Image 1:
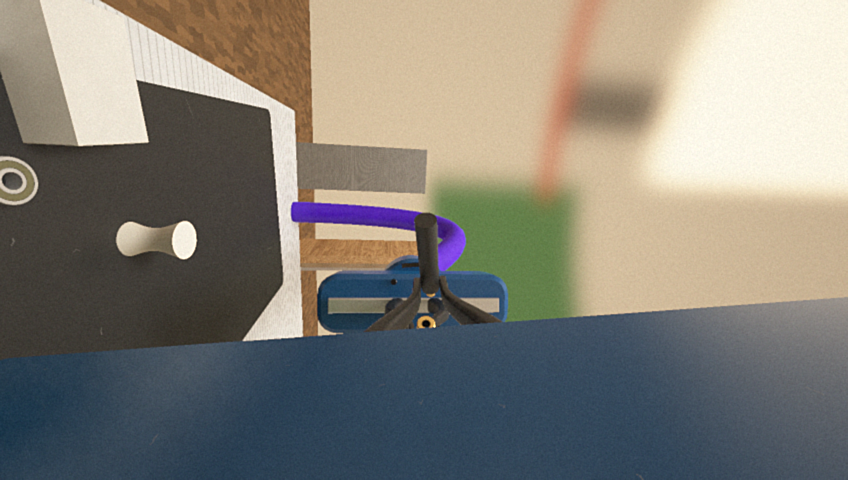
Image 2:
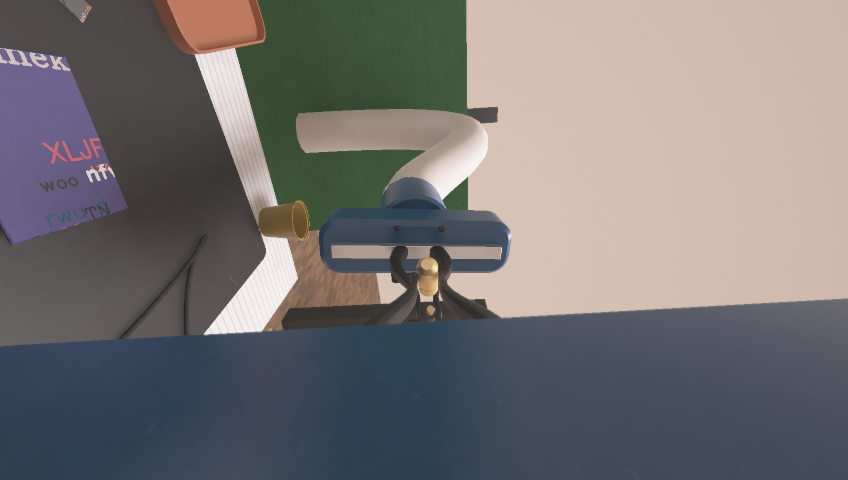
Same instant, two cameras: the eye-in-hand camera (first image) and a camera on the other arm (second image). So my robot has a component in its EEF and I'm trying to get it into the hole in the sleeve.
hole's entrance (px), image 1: [426, 323]
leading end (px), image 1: [430, 293]
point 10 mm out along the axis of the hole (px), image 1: [427, 312]
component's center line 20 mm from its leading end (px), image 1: [428, 264]
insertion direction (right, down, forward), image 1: [-0.08, 0.70, 0.71]
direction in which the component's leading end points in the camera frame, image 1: [0.05, 0.69, 0.72]
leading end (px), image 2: [430, 309]
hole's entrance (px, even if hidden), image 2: [428, 288]
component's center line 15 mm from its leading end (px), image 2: [427, 318]
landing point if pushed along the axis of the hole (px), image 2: [429, 292]
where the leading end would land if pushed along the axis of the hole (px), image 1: [427, 319]
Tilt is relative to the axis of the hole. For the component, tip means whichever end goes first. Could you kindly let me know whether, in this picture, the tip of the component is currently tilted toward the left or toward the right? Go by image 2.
The tip is tilted toward the right.
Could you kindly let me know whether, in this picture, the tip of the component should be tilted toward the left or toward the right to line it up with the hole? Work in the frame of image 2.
The tip should be tilted toward the left.
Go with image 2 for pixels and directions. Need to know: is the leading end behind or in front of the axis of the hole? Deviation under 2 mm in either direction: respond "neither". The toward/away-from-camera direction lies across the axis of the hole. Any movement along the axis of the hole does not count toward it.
in front
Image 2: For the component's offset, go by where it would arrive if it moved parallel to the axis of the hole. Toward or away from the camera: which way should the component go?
Away from the camera
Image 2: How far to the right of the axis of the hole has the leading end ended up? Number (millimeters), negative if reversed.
0.6
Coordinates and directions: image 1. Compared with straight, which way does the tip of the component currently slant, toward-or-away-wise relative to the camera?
Away from the camera
